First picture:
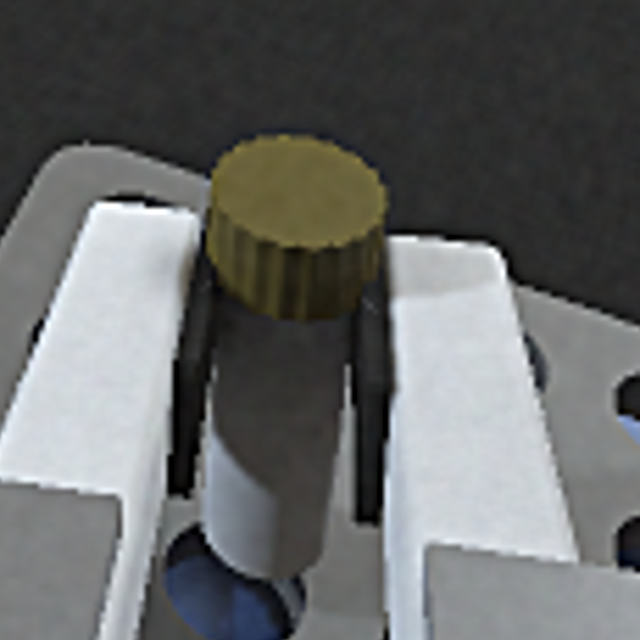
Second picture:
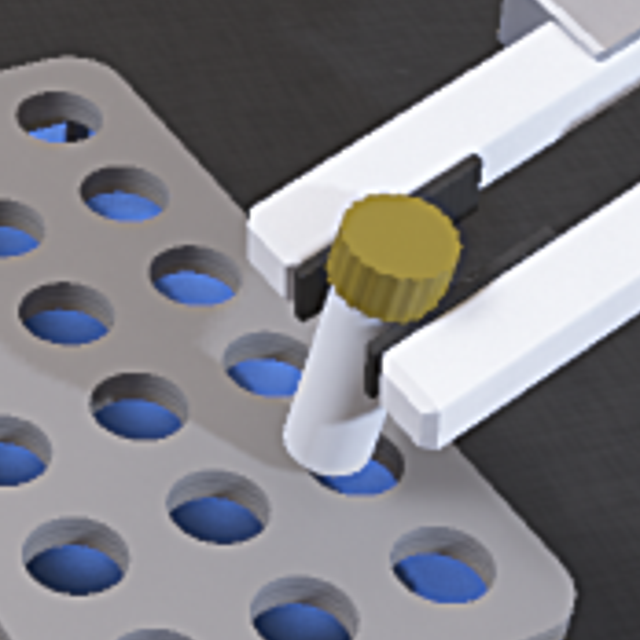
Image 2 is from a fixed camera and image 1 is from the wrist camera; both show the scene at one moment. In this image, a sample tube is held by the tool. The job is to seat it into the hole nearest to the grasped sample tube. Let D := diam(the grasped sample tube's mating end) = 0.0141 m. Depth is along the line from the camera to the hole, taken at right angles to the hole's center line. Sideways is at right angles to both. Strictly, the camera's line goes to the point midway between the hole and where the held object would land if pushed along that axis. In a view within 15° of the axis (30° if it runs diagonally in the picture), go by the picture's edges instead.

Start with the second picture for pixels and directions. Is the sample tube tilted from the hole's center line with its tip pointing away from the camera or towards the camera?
Away
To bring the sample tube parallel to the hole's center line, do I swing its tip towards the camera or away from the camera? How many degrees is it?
6° towards
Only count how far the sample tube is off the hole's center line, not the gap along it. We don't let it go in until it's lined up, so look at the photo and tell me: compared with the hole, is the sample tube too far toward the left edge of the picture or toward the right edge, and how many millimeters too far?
Toward the left edge, 4.7 mm
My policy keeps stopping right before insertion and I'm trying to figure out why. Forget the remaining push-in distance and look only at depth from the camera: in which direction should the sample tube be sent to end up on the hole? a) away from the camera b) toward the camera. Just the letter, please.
a
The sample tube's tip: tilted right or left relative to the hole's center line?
Left
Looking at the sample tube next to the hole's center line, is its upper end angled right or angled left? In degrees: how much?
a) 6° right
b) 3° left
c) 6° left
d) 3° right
a
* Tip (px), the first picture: (264, 531)
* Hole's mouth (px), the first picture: (234, 582)
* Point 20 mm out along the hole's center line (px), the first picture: (273, 457)
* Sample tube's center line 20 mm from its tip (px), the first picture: (277, 399)
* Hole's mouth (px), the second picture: (353, 460)
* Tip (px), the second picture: (326, 444)
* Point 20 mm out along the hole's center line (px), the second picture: (372, 367)
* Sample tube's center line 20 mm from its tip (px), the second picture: (355, 362)
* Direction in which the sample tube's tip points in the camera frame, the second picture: [-0.17, 0.67, 0.72]
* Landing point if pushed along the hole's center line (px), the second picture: (323, 462)
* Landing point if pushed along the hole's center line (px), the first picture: (257, 554)
